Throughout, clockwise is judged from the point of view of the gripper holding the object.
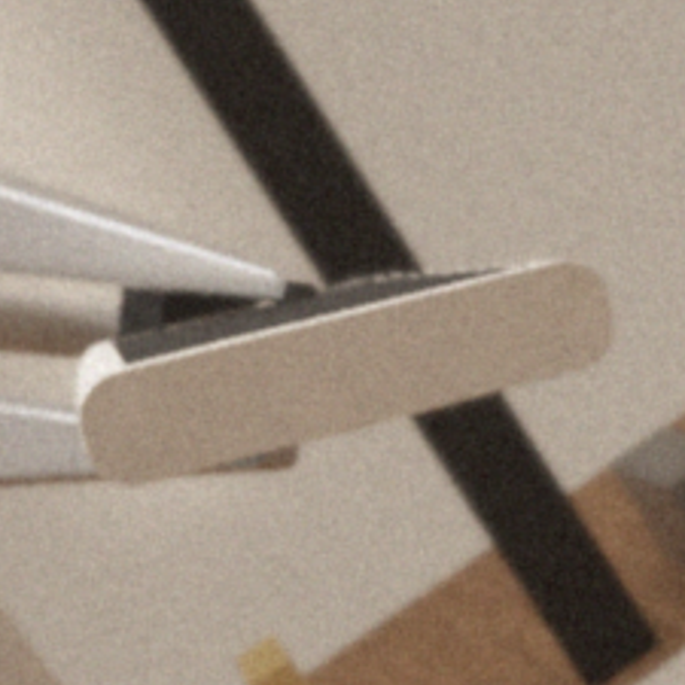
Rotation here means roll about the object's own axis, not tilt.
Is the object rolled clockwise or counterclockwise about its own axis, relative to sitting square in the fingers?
Clockwise
